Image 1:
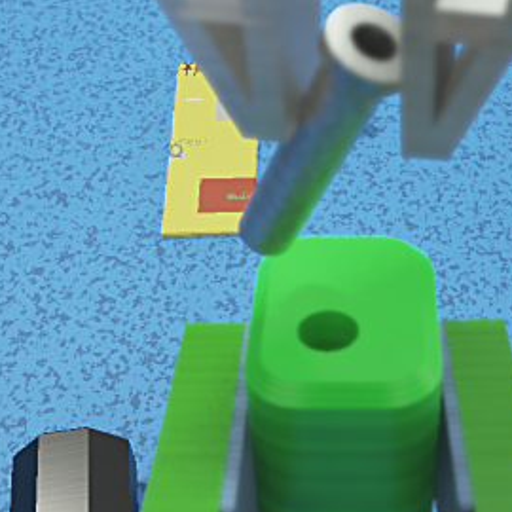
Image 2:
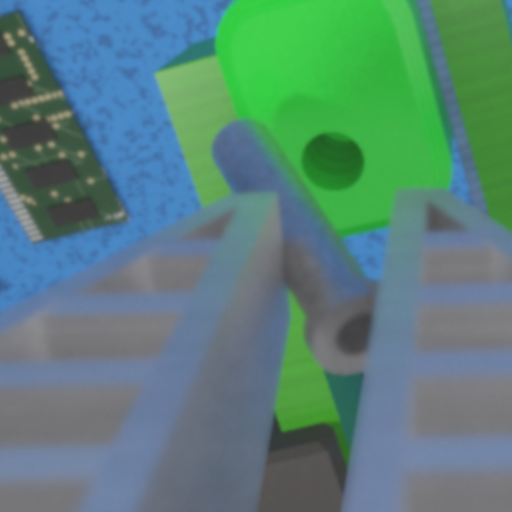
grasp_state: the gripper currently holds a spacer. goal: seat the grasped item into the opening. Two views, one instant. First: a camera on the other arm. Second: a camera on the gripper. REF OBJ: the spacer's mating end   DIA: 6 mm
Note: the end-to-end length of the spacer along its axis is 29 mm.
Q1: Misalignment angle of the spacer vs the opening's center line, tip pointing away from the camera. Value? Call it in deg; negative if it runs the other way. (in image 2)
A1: -3
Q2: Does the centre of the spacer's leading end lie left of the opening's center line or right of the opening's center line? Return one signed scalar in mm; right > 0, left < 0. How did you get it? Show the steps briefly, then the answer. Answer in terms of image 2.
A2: Tip at x=242, y=146, opening at x=332, y=161
Gap along the axis ≈ 7.8 mm
Pushed straight in, it lands at x=253, y=118
Its miss has a component of 88.6 px left
Scale that way ≈ 10.03 px/mm
Offset = 88.6 / 10.03 = 8.8 mm
=> -8.8
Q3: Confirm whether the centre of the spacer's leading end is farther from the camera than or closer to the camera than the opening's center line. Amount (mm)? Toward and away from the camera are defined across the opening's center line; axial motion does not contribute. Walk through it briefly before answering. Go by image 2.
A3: Image 2: tip at x=242, y=146, opening at x=332, y=161
Image 1: tip at x=266, y=231, opening at x=328, y=330
Let g be the gap along the axis, d the offset away from image 2's camera, and s the offset to the right in image 2
s ≈ -8.8 mm
In image 2 it looks 0.6 mm out along the axis: 0.38 g + 0.92 d + 0.08 s = 0.6
In image 1 it looks 10.3 mm out along the axis: 0.75 g - 0.53 d - 0.4 s = 10.3
Solving: g = 7.8 mm, d = -1.8 mm
=> 1.8 mm closer
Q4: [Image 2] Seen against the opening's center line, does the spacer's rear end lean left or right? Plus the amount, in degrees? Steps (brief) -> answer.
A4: Tip at x=242, y=146
20 mm back along its center line: x=318, y=268
If it were straight, that would be at x=205, y=236
The difference has a component of 118.2 px right
At about 12.26 px/mm, that's 118.2 / 12.26 = 9.6 mm
Its rear end leans asin(9.6 / 20) = 29° that way, so its tip points left
=> 29 degrees right
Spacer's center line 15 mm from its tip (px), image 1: x=315, y=145
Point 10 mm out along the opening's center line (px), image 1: x=325, y=252
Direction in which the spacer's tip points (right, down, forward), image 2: [-0.42, -0.60, 0.68]
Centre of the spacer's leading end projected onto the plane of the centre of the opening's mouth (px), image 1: x=270, y=290
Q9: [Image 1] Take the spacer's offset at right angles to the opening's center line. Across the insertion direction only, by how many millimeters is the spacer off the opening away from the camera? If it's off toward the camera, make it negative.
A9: +6.9 mm
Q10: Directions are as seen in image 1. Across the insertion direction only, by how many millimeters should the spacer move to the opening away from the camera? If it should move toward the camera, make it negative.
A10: -6.9 mm
